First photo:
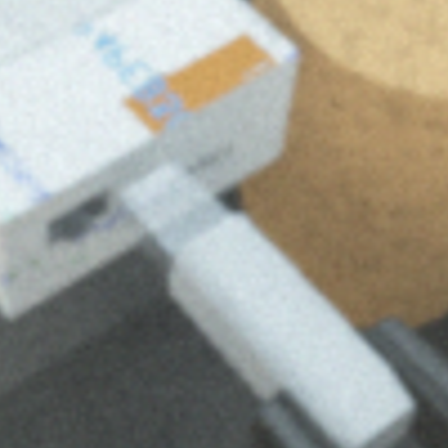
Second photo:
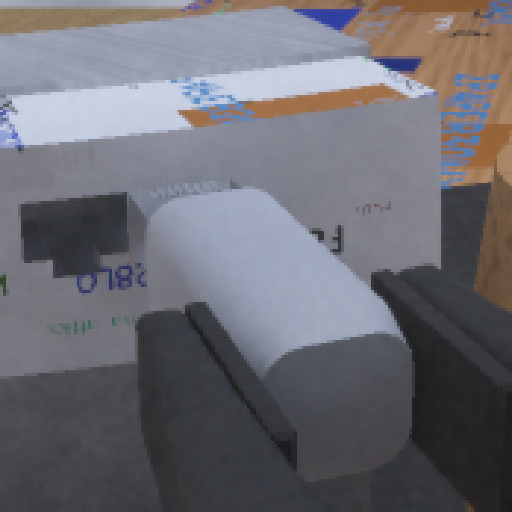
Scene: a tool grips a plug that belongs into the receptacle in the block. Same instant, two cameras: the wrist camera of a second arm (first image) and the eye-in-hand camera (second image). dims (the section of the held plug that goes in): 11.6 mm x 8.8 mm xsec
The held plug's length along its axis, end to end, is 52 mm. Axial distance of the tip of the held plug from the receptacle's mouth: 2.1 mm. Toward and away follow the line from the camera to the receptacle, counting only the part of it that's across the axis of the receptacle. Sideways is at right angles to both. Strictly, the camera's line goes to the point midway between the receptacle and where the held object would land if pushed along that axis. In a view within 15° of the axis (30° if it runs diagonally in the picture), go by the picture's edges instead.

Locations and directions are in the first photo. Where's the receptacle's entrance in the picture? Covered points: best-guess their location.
[78, 217]
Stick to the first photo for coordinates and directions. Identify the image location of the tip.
[145, 186]
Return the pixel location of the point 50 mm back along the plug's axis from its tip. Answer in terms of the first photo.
[368, 432]
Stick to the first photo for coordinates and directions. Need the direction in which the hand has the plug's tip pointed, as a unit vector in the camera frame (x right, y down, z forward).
[-0.56, -0.60, 0.57]
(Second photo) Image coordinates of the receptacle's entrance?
[74, 228]
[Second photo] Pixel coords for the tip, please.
[180, 212]
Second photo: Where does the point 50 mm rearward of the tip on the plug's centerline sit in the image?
[329, 400]
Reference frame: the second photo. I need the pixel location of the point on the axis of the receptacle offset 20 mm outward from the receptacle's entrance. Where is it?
[105, 290]
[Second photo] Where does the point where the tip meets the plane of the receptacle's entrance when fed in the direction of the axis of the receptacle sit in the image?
[175, 206]
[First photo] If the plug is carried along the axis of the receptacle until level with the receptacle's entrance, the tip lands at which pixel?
[138, 178]
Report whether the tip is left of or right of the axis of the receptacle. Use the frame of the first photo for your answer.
right
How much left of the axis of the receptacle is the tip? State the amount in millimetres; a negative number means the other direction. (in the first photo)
-11.2
